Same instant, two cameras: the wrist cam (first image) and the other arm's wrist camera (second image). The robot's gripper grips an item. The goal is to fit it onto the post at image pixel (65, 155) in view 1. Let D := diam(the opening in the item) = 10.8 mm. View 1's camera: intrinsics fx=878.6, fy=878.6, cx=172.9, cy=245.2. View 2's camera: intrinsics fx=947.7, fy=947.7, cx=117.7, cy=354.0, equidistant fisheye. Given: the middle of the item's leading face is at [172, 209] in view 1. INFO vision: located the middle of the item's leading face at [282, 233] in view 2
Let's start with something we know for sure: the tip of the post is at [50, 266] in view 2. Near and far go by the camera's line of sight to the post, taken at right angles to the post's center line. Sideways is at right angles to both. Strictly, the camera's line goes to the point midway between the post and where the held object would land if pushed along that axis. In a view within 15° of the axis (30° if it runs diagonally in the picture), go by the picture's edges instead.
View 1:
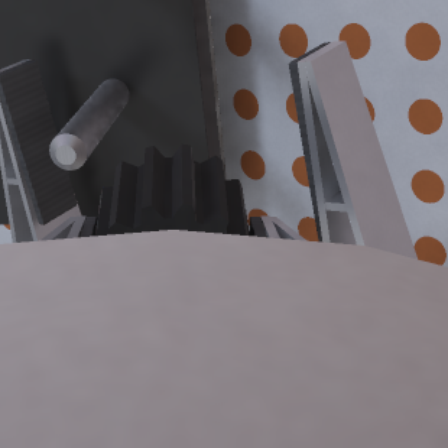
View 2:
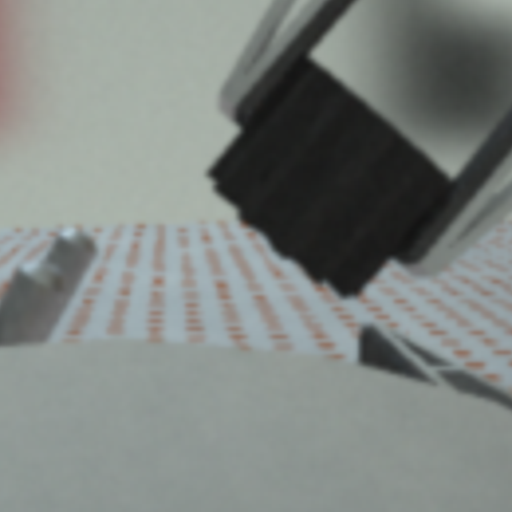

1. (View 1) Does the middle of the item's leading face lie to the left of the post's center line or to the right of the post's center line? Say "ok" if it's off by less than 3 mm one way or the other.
Right

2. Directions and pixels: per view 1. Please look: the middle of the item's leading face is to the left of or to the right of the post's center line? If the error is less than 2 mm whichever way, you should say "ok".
Right

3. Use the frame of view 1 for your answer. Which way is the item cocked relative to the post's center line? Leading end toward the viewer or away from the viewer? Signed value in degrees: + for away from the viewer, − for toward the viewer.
-1

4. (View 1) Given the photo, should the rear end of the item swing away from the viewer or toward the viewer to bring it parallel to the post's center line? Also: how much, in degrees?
Toward, 1 degree

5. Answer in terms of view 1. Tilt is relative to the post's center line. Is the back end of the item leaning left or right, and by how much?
Right, 11°

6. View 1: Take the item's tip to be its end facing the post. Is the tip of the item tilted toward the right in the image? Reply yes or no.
no
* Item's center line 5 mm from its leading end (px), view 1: [172, 223]
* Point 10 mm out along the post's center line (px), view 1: [52, 172]
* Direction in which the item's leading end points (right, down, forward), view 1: [0.00, -0.54, 0.84]
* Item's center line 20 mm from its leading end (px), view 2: [377, 122]
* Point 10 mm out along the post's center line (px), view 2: [83, 206]
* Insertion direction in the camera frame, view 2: [-0.49, 0.83, 0.26]
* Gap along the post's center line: 0.021 m
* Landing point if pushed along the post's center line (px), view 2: [203, 362]
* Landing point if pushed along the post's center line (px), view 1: [189, 168]
